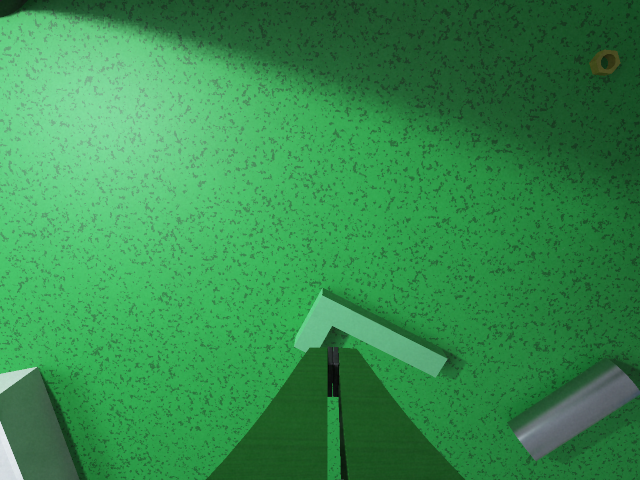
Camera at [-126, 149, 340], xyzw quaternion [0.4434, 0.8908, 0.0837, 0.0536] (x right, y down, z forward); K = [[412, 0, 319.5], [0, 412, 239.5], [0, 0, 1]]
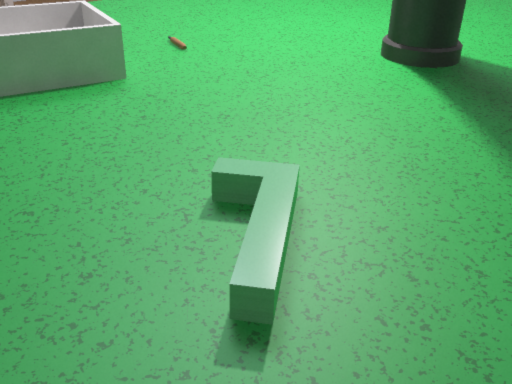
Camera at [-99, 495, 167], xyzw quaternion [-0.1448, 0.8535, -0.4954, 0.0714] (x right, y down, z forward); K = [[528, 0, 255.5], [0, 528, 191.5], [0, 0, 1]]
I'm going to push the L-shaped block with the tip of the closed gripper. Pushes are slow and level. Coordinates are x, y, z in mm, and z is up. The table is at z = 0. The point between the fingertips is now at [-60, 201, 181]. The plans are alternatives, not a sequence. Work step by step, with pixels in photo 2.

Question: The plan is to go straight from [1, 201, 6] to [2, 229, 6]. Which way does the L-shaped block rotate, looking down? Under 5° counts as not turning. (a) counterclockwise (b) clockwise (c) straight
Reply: Center of mass: [263, 218]
Path: [249, 167] to [233, 187]
Looking along the push, its line passes 30 mm right of the center of mass.
Pushing on the right turns it counterclockwise.
Answer: a

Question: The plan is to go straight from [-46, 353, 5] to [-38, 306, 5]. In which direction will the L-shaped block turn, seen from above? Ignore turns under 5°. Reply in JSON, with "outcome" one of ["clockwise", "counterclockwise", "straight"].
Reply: Center of mass: [263, 218]
Path: [235, 352] to [254, 277]
Looking along the push, its line passes 3 mm right of the center of mass.
That leaves almost no lever to turn it.
Answer: {"outcome": "straight"}

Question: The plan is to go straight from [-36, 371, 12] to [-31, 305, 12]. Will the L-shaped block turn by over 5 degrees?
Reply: Center of mass: [263, 218]
Path: [193, 366] to [241, 261]
Looking along the push, its line passes 1 mm left of the center of mass.
That leaves almost no lever to turn it.
Answer: No

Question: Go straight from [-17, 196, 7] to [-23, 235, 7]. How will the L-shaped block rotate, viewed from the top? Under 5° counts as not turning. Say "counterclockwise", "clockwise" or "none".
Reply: Center of mass: [263, 218]
Path: [277, 168] to [269, 197]
The line of the push goes through the center of mass.
That leaves almost no lever to turn it.
Answer: none

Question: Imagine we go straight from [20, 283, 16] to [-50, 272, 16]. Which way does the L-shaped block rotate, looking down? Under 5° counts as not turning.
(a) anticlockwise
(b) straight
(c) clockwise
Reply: Center of mass: [263, 218]
Path: [166, 212] to [297, 226]
Looking along the push, its line passes 13 mm right of the center of mass.
Pushing on the right turns it counterclockwise.
Answer: a

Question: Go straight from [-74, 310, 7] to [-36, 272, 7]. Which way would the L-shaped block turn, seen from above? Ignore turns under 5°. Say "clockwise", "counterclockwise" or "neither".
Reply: Center of mass: [263, 218]
Path: [326, 296] to [271, 235]
Looking along the push, its line passes 2 mm left of the center of mass.
The fingertip meets that side 54° from head-on, so it slides along it, and the force ends up left of the center of mass.
That turns it clockwise.
Answer: clockwise
